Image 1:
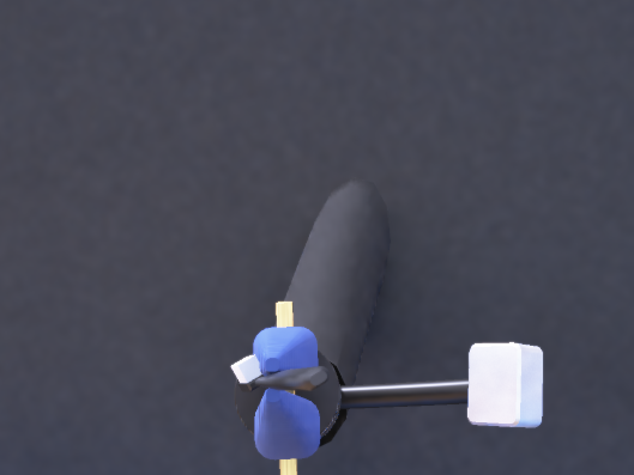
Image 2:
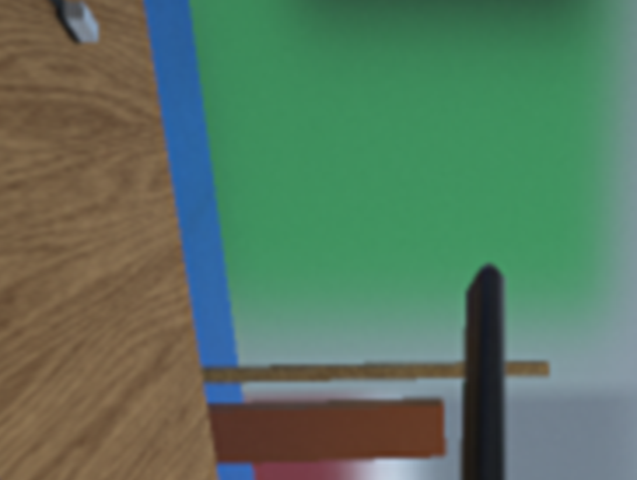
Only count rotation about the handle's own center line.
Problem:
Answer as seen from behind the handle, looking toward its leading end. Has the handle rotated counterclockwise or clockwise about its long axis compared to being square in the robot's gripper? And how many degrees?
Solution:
clockwise, 28.9°
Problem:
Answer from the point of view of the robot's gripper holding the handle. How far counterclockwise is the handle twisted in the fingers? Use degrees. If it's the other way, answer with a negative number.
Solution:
-28.9
